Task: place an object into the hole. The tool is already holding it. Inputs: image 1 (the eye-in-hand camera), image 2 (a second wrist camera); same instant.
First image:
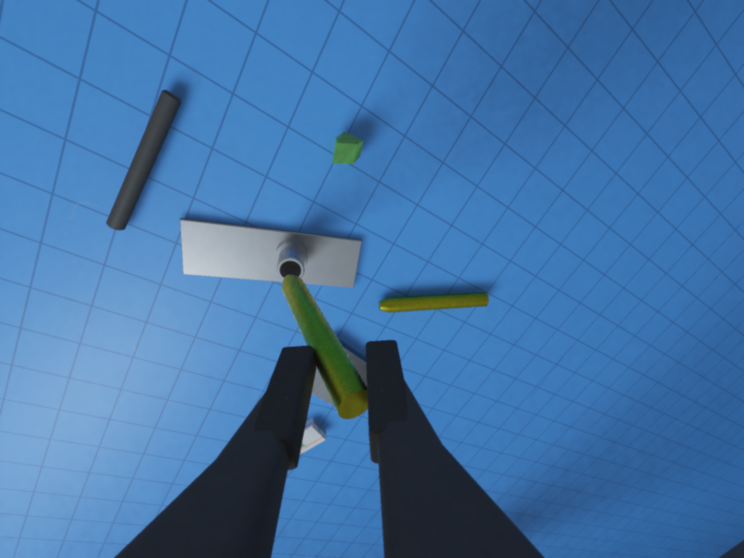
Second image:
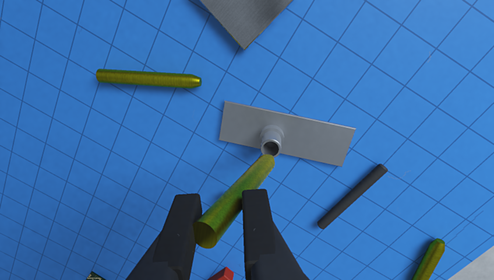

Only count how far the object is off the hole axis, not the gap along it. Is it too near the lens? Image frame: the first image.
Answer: Yes
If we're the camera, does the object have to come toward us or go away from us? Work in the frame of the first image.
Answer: away from us
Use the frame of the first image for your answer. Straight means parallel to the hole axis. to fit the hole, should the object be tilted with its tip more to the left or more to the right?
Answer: right
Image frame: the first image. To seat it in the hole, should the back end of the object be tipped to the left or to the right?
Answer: left
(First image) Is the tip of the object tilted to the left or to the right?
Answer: The tip is tilted to the left.
